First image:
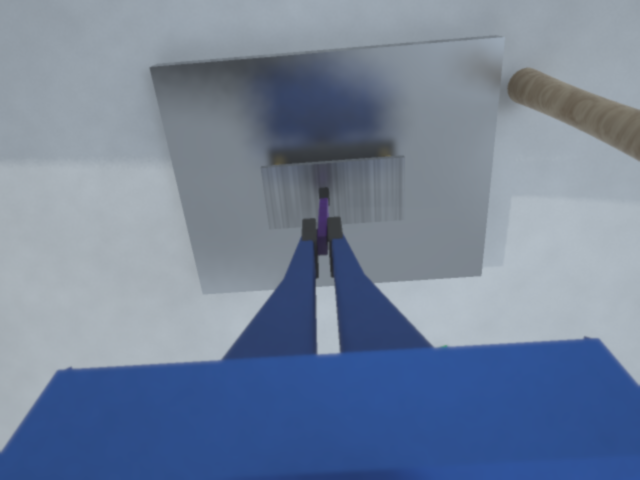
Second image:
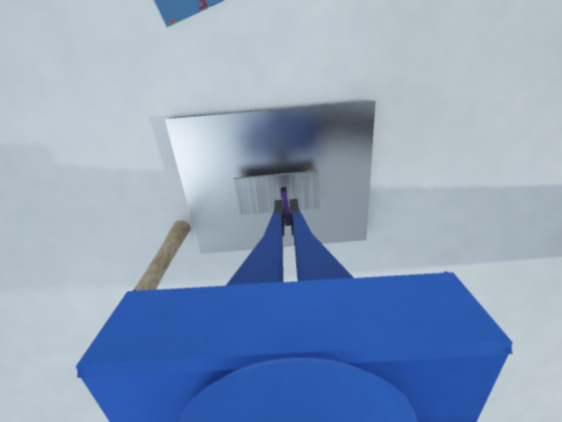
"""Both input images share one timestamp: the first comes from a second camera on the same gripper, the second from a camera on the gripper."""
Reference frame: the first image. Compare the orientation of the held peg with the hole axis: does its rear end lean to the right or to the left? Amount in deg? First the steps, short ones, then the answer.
Tip at [324, 206]
30 mm back along its center line: [322, 240]
If it were straight, that would be at [324, 239]
The difference has a component of 2.3 px to the left
At about 2.74 px/mm, that's 2.3 / 2.74 = 0.8 mm
Its rear end leans asin(0.8 / 30) = 2° that way, so its tip points to the right
Answer: left, 2°
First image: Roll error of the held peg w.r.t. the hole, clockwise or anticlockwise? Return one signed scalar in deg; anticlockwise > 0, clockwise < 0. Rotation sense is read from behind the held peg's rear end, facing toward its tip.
-1
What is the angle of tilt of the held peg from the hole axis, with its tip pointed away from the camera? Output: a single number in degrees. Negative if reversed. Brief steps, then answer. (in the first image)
Tip at [324, 206]
30 mm back along its center line: [322, 240]
If it were straight, that would be at [324, 239]
The difference has a component of 0.2 px further from the camera
At about 2.43 px/mm, that's 0.2 / 2.43 = 0.1 mm
Its rear end leans asin(0.1 / 30) = 0° that way
Answer: 0
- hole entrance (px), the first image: [324, 197]
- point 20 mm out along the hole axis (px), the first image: [324, 216]
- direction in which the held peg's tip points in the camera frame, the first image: [0.03, -0.47, 0.88]
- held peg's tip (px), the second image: [284, 196]
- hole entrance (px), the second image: [283, 192]
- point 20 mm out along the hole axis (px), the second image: [284, 204]
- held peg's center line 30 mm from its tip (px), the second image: [287, 216]
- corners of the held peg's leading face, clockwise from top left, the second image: [281, 191], [286, 191], [287, 201], [282, 202]
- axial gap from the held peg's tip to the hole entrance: 8.9 mm
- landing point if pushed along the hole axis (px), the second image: [284, 191]
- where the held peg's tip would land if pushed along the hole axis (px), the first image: [323, 198]
